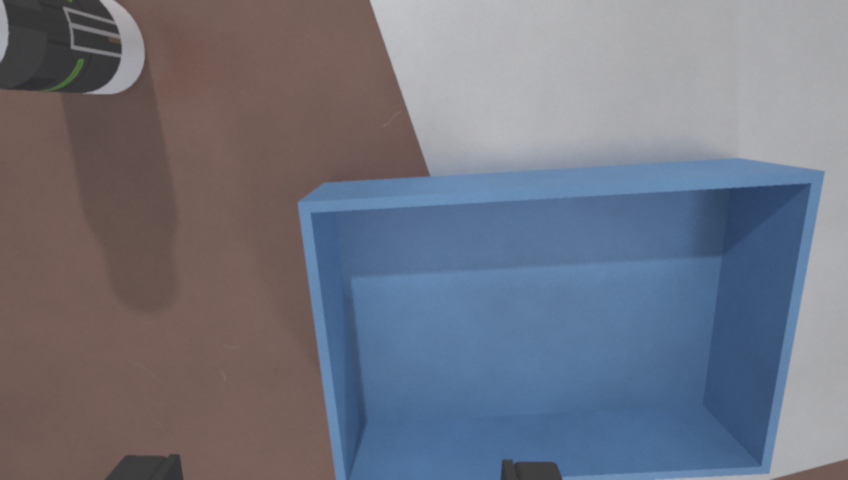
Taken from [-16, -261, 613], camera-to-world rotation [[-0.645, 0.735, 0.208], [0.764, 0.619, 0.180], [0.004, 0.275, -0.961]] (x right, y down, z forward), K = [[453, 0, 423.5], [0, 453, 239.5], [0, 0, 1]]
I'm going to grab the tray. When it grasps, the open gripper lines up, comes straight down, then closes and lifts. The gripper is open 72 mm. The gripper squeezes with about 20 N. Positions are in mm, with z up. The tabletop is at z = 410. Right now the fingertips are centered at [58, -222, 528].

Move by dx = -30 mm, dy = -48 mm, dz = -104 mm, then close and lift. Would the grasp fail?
Yes
